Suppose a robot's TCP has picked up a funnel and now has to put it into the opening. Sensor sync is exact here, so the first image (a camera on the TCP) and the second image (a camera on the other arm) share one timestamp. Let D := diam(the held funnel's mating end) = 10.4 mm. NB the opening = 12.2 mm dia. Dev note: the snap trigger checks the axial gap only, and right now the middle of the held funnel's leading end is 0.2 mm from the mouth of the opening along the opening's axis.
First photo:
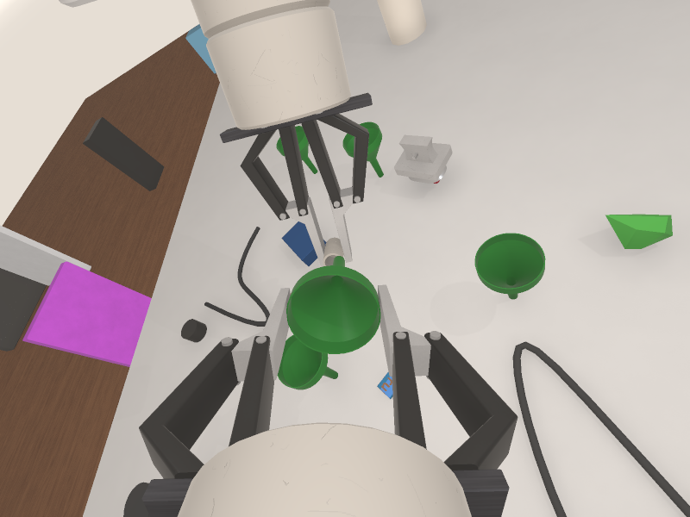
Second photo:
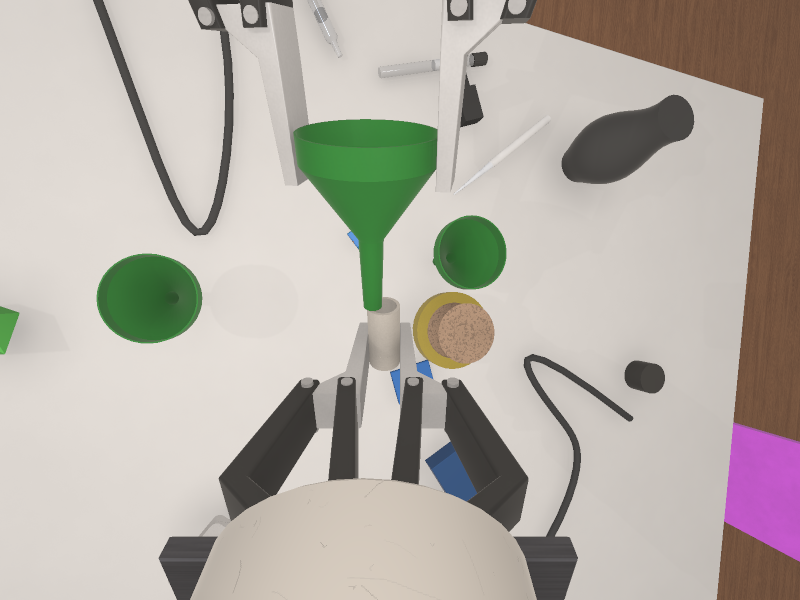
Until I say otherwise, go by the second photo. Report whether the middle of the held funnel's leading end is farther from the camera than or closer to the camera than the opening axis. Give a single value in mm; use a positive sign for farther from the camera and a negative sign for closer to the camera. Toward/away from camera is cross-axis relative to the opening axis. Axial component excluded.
-0.1
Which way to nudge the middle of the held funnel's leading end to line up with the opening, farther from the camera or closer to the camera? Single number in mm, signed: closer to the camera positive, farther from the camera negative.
-0.1
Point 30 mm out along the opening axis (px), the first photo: (331, 281)
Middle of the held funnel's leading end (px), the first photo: (339, 260)
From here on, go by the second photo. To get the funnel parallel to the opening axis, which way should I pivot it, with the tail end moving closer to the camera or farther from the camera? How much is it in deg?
Farther, 0.9°
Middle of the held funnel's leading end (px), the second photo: (372, 305)
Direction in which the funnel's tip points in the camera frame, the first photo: [0.03, -0.40, 0.92]
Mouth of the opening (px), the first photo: (333, 262)
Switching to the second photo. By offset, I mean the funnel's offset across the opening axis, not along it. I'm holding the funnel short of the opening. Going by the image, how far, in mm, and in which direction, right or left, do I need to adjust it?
4.8 mm, right
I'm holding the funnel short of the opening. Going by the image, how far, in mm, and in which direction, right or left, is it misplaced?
4.8 mm, left
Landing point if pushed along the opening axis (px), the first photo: (339, 260)
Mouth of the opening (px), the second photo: (383, 305)
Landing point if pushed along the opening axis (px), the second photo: (372, 306)
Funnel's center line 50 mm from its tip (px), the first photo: (335, 294)
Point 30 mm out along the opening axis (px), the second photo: (381, 245)
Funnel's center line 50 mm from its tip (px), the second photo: (369, 197)
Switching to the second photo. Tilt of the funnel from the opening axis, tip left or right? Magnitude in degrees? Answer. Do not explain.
Left, 0.9°
